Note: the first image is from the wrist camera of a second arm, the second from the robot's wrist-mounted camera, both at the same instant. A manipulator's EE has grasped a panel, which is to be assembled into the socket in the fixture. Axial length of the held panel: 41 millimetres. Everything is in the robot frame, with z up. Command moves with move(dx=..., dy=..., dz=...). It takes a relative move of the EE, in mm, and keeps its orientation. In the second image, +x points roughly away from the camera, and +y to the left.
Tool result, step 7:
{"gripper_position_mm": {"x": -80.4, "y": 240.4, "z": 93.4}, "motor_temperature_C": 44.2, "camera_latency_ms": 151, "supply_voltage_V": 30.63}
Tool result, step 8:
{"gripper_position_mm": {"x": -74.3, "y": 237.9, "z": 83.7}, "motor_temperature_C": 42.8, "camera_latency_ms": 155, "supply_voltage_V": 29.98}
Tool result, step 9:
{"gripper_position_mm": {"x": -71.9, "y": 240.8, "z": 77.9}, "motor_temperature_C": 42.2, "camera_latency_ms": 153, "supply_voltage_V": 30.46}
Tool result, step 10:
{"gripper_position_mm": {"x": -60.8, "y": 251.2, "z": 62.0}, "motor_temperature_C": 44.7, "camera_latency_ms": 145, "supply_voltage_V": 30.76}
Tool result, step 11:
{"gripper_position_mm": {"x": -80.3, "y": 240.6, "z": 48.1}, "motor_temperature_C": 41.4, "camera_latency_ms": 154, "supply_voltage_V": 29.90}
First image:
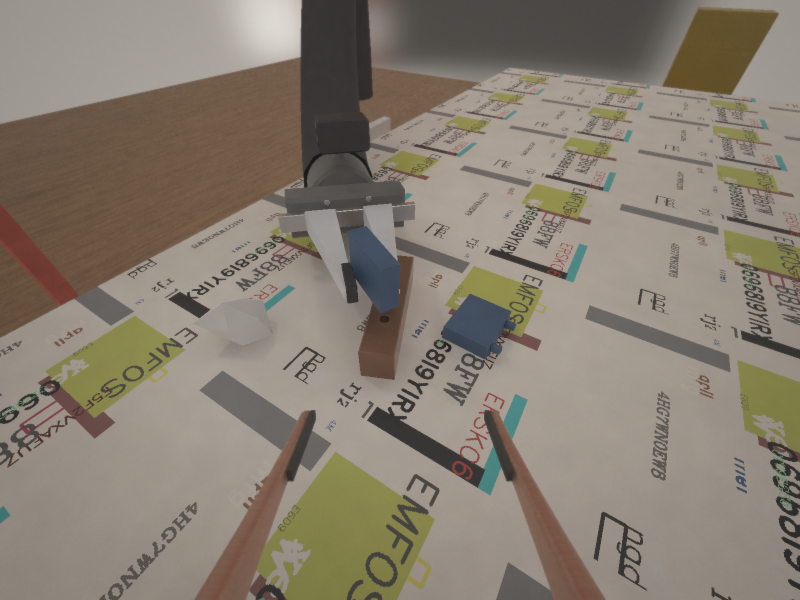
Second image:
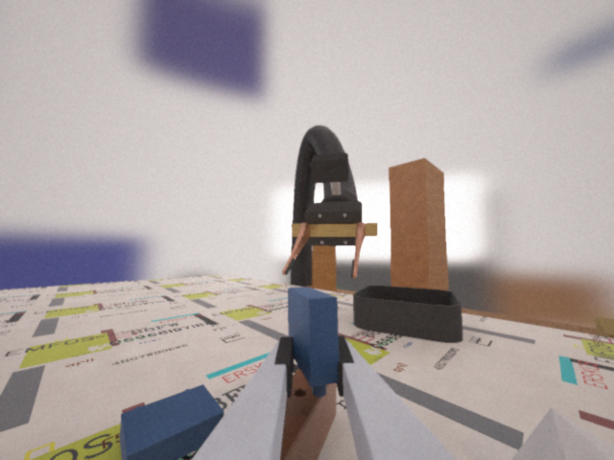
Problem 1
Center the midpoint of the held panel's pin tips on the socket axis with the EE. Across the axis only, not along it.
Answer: move(dx=-2.1, dy=9.9, dz=0.0)
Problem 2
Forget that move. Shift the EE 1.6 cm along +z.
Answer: move(dx=0.0, dy=0.0, dz=16.0)
